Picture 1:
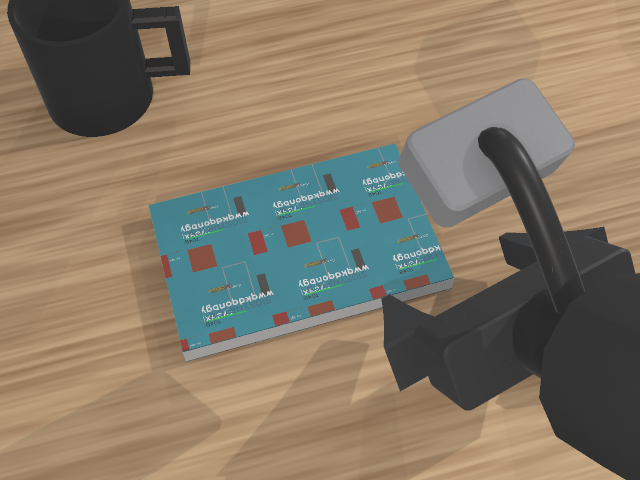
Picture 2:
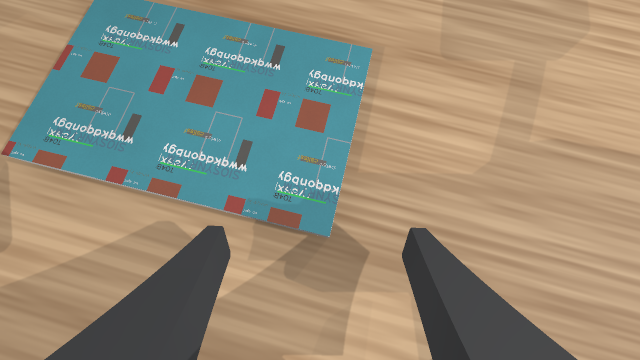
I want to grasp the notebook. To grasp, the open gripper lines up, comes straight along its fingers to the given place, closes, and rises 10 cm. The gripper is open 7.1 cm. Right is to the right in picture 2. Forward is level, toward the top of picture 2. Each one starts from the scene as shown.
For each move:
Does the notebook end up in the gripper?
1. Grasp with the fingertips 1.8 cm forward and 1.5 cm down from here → No.
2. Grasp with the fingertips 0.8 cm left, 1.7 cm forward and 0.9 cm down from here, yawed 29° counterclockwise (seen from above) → No.
